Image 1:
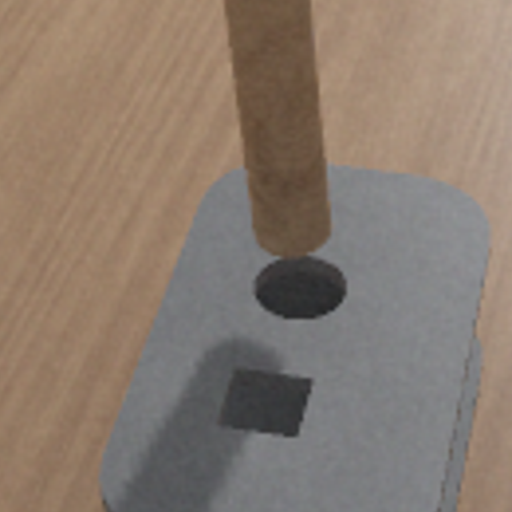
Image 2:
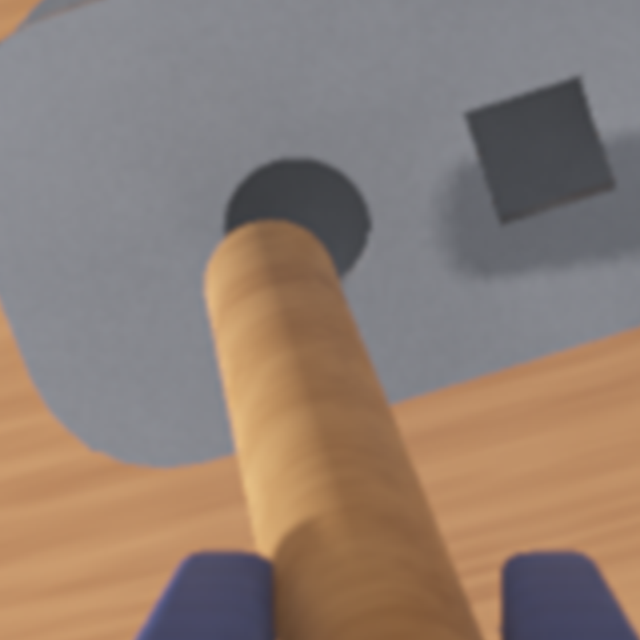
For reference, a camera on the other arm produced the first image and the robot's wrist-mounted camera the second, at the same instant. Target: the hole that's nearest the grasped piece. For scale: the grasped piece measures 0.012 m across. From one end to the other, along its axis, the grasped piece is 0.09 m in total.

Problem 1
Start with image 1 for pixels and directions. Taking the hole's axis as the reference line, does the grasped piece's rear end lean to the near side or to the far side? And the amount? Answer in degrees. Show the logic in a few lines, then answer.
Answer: Tip at [292, 228]
30 mm back along its center line: [276, 85]
If it were straight, that would be at [292, 68]
The difference has a component of 15.0 px to the near side
At about 4.17 px/mm, that's 15.0 / 4.17 = 3.6 mm
Its rear end leans asin(3.6 / 30) = 7° that way, so its tip points to the far side
Answer: near side, 7°
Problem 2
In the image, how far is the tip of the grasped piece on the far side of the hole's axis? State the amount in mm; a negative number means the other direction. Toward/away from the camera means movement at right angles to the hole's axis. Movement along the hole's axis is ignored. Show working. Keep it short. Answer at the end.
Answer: Image 1: tip at [292, 228], hole at [300, 287]
Image 2: tip at [270, 283], hole at [297, 229]
Let g be the gap along the axis, d the offset away from image 1's camera, and s the offset to the right in image 1
s ≈ -1.2 mm
In image 1 it looks 8.9 mm out along the axis: 0.74 g + 0.67 d = 8.9
In image 2 it looks -1.7 mm across the axis (right is positive): -0.77 d - 0.63 s = -1.7
Solving: g = 9.1 mm, d = 3.2 mm
Answer: 3.2
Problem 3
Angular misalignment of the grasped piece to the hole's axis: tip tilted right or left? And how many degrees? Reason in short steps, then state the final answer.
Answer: Tip at [292, 228]
30 mm back along its center line: [276, 85]
If it were straight, that would be at [292, 68]
The difference has a component of 15.7 px left
At about 6.99 px/mm, that's 15.7 / 6.99 = 2.2 mm
Its rear end leans asin(2.2 / 30) = 4° that way, so its tip points right
Answer: right, 4°
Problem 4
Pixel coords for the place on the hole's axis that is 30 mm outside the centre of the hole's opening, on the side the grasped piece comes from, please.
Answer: [300, 132]
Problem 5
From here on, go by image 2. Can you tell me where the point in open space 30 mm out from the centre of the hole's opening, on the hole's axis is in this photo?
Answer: [282, 327]
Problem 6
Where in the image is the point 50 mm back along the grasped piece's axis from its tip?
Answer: [333, 493]
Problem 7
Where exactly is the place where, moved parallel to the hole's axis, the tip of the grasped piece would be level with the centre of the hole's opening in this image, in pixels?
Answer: [275, 255]
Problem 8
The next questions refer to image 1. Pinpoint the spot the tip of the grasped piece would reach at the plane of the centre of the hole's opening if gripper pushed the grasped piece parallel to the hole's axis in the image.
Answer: [292, 273]
